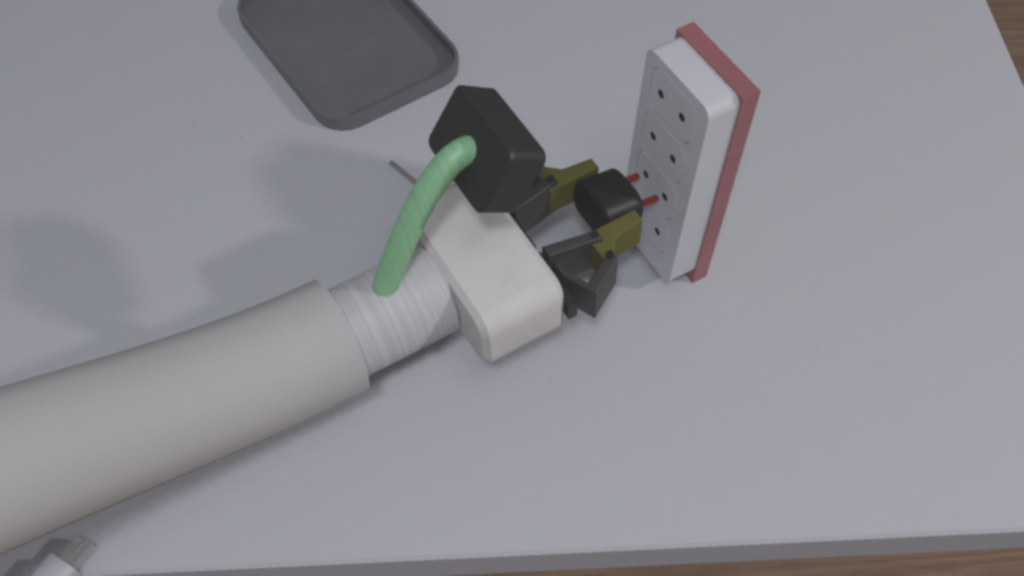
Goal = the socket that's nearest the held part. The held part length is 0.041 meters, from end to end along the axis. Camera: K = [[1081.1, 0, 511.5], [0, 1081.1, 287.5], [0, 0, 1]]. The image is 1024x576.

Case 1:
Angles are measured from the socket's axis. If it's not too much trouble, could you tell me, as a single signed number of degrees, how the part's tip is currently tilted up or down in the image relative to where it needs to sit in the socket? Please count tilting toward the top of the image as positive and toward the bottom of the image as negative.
-3°

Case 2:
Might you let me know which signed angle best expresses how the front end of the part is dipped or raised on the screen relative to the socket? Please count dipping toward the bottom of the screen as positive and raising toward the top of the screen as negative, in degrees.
+3°

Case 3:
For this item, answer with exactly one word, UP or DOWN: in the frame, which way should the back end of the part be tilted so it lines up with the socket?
DOWN

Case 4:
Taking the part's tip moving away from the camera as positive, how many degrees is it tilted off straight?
5°

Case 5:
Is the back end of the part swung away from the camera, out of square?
No

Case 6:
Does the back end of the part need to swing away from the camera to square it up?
Yes

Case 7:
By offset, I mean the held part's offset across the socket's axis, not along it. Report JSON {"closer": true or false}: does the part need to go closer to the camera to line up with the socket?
{"closer": true}

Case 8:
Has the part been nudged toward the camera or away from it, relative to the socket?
Away from it

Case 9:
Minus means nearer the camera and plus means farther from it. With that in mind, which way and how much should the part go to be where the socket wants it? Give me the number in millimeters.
-4 mm

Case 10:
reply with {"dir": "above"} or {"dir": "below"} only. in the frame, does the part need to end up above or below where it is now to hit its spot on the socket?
{"dir": "below"}

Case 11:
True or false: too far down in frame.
False
